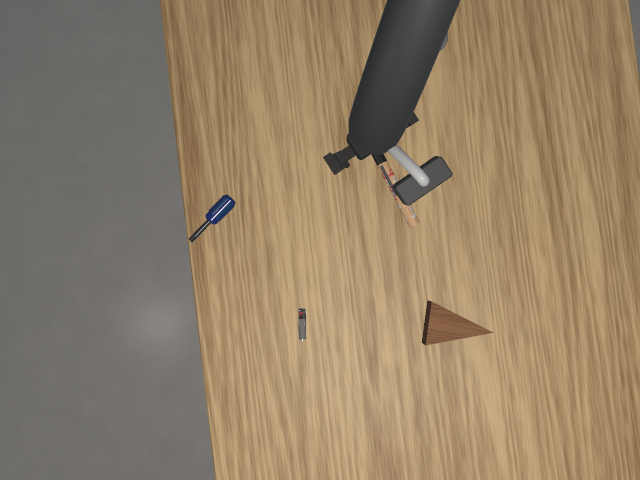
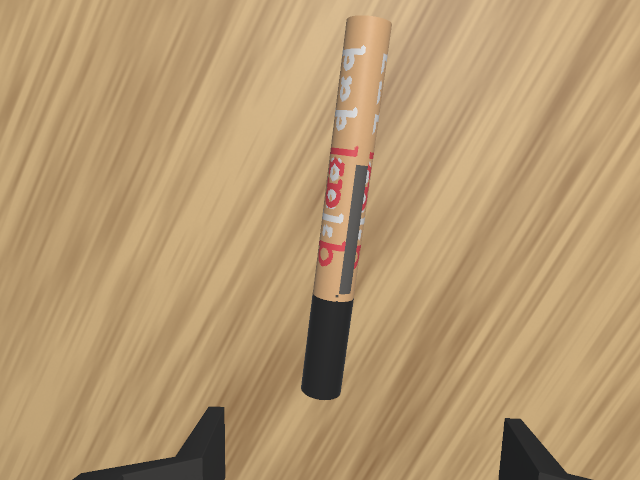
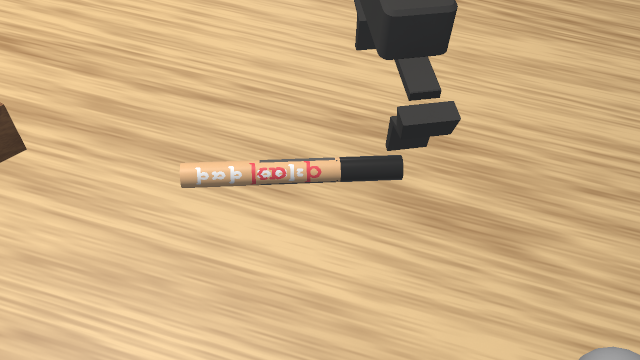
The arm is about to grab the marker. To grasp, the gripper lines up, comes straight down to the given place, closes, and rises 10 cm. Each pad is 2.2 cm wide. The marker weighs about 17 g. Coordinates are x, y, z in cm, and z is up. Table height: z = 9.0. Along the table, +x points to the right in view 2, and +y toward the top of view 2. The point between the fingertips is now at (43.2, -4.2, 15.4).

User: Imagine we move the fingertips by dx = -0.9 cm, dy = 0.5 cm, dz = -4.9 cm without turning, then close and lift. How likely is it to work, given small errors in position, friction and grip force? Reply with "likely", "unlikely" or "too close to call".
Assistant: unlikely
